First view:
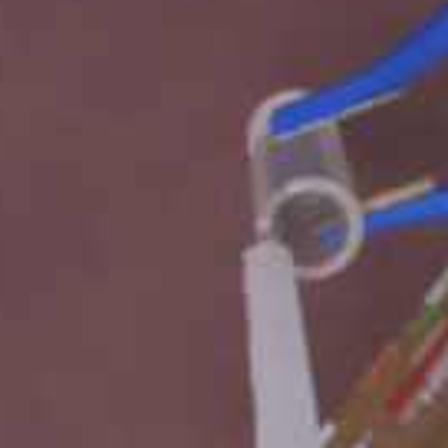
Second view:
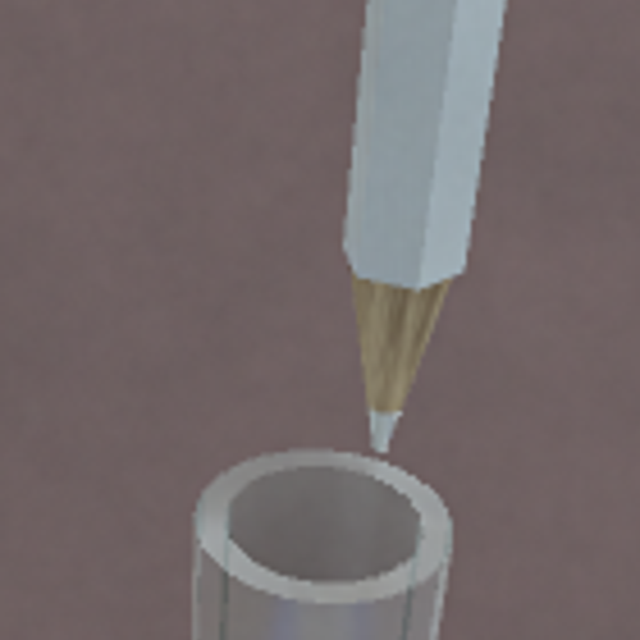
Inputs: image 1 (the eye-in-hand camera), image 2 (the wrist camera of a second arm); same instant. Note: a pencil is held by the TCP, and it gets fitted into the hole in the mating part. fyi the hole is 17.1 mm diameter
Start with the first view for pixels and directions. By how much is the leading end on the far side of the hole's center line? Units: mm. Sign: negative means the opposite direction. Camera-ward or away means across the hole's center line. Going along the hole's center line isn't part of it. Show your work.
The first view: leading end at x=263, y=227, hole at x=309, y=229
The second view: leading end at x=379, y=448, hole at x=323, y=522
Let g be the gap along the axis, d the offset away from the first view's camera, and s the offset to the right in the first view
s ≈ -9.5 mm
In the first view it looks -2.5 mm out along the axis: 0.39 g + 0.92 d + 0.05 s = -2.5
In the second view it looks 7.0 mm out along the axis: 0.81 g + 0.07 d - 0.58 s = 7.0
Solving: g = 2.1 mm, d = -3.1 mm
So: -3.1

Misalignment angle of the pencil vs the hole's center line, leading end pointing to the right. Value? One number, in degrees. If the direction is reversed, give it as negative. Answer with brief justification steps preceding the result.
Leading end at x=263, y=227
50 mm back along its center line: x=276, y=338
If it were straight, that would be at x=275, y=339
The difference has a component of 1.1 px to the right
At about 5.8 px/mm, that's 1.1 / 5.8 = 0.2 mm
Its rear end leans asin(0.2 / 50) = 0° that way
So: 0

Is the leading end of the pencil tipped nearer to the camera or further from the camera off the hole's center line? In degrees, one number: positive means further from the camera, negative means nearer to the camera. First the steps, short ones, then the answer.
If it were straight, the pencil would be seen about 22° from end-on
It's seen about 22° from end-on
Its rear end leans 22 - 22 = 0°
So: 0

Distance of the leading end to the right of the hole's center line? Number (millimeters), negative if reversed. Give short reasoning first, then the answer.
Leading end at x=263, y=227, hole at x=309, y=229
Gap along the axis ≈ 2.1 mm
Pushed straight in, it lands at x=262, y=223
Its miss has a component of 45.5 px to the left
Scale that way ≈ 4.78 px/mm
Offset = 45.5 / 4.78 = 9.5 mm
So: -9.5
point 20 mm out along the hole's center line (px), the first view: x=317, y=269
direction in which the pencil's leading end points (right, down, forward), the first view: [0.00, -0.58, 0.82]
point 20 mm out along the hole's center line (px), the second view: x=344, y=314
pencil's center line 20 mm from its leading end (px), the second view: x=405, y=241
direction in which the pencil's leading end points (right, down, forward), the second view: [-0.02, 0.73, 0.68]
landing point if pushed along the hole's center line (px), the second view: x=377, y=468
